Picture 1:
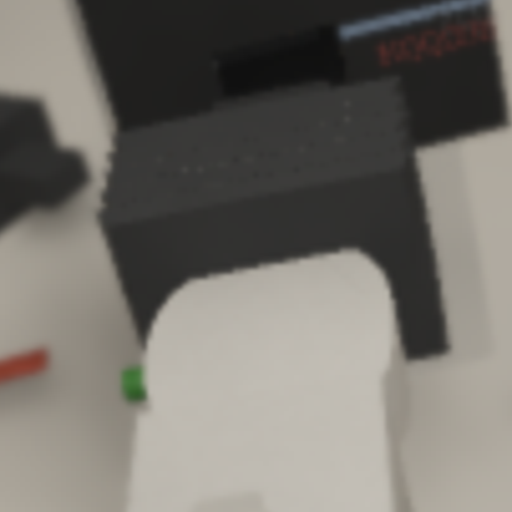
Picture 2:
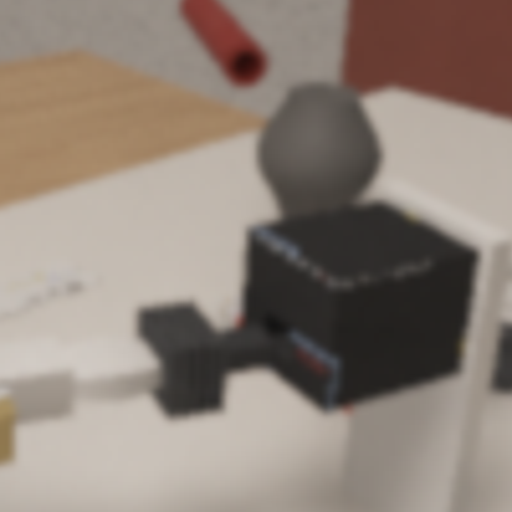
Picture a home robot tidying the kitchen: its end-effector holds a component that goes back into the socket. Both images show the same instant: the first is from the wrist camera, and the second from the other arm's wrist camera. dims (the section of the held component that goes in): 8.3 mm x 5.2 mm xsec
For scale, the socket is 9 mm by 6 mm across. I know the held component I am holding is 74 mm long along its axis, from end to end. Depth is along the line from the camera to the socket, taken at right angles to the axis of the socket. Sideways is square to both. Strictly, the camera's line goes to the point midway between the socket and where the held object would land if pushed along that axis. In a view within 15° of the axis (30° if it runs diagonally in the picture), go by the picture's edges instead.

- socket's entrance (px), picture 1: (284, 76)
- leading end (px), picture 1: (278, 120)
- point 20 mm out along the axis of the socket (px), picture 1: (341, 199)
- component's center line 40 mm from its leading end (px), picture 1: (278, 471)
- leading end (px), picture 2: (266, 346)
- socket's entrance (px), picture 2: (277, 334)
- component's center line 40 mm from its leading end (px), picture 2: (61, 376)
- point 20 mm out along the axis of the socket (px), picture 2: (185, 357)
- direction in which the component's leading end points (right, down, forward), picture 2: [0.94, -0.12, 0.31]
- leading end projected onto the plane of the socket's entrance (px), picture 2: (272, 344)
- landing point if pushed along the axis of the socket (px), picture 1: (275, 113)
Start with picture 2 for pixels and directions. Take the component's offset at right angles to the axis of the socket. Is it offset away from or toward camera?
Away
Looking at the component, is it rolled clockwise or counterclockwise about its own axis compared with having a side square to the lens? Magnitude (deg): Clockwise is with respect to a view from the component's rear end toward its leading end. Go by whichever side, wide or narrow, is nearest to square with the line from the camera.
Can't tell exactly from this view: somewhere between 47 degrees clockwise and 3 degrees counterclockwise. I'd look again from closer, or from another side.
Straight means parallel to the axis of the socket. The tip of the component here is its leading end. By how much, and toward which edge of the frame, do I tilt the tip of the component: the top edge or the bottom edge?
5° toward the top edge
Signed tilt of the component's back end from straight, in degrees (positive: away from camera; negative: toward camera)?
+9°
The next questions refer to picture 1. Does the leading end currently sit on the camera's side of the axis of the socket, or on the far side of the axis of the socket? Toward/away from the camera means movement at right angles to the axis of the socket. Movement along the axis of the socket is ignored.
far side
